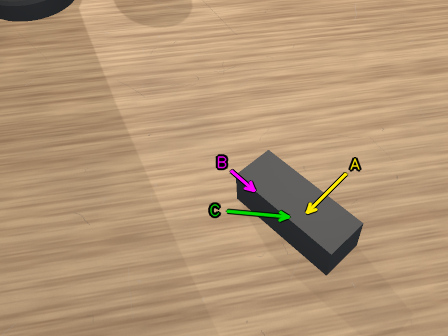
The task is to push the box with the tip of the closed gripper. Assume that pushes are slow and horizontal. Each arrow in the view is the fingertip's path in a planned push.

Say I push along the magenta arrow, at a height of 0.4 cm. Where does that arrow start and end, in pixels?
From [231, 171] to [254, 190]

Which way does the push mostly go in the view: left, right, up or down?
right

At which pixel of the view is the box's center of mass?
[296, 210]

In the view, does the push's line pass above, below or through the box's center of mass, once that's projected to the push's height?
Through it

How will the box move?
It slides along with almost no turn.
